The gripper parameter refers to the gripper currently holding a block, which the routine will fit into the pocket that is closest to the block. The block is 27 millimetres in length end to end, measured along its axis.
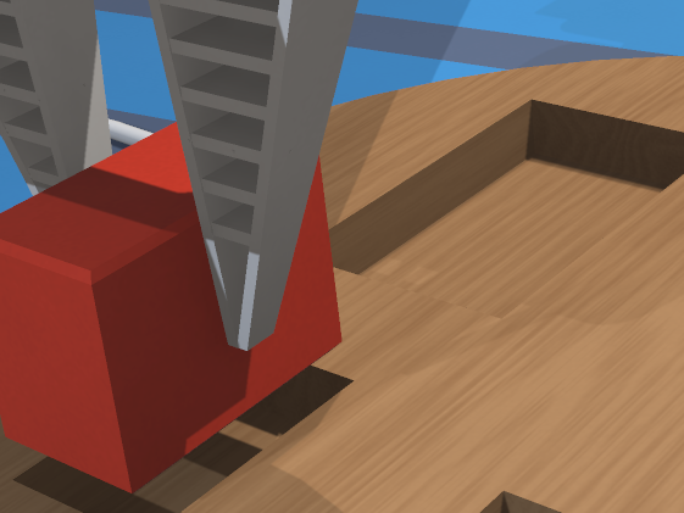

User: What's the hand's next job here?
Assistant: It's lined up and straight, so slide it straight in.
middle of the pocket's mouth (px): x=189, y=428
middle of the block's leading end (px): x=180, y=394
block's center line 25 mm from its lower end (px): x=147, y=202
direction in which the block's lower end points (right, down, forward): [0.07, 0.90, 0.43]
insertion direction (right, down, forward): [0.07, 0.90, 0.42]
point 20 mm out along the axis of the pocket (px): x=163, y=280
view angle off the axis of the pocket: 57°
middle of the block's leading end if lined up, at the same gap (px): x=183, y=392
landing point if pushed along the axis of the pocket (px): x=187, y=430
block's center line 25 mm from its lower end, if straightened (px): x=146, y=202
